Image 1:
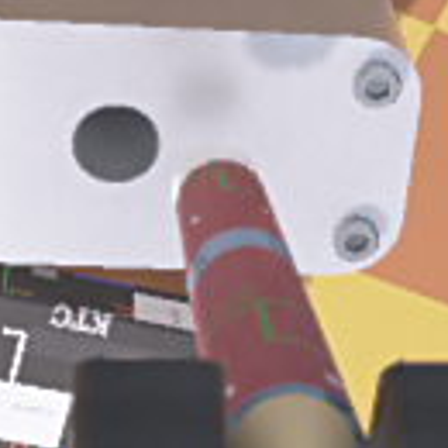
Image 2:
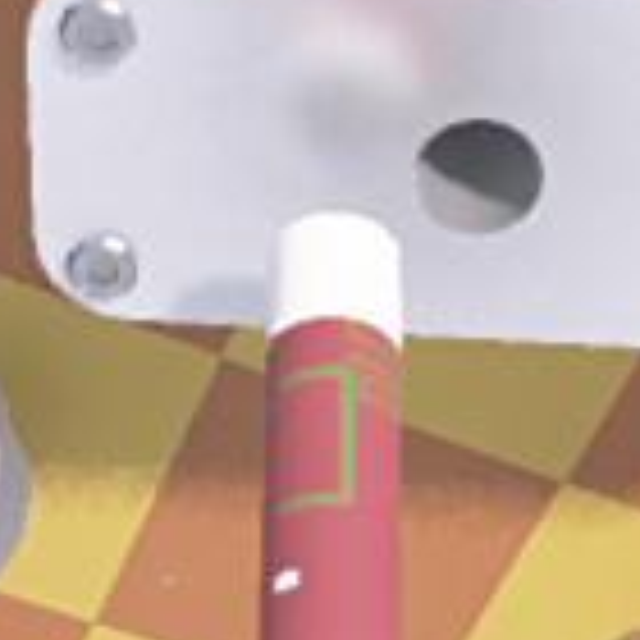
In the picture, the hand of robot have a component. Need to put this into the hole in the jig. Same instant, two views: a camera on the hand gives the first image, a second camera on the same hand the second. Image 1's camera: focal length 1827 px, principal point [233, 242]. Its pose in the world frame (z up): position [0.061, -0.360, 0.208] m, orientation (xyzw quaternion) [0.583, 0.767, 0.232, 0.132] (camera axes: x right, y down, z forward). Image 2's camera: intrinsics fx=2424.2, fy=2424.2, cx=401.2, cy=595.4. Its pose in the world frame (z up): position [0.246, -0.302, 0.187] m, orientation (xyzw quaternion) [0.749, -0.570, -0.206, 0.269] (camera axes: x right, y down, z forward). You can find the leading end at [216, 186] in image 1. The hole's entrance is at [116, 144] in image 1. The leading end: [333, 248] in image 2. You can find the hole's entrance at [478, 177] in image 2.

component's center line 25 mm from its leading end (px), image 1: [230, 235]
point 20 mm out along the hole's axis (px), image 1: [118, 231]
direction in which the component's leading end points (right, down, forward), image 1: [-0.06, -0.22, 0.97]
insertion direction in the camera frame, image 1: [-0.07, -0.51, 0.86]
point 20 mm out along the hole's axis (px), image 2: [484, 318]
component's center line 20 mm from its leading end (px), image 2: [331, 466]
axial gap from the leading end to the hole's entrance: 1.04 cm
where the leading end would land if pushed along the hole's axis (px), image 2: [336, 177]
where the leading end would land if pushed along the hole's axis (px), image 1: [211, 142]
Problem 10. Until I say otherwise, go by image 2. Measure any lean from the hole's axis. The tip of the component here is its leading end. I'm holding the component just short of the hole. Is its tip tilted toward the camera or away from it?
Toward the camera.
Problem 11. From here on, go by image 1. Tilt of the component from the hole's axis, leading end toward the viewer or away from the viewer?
away
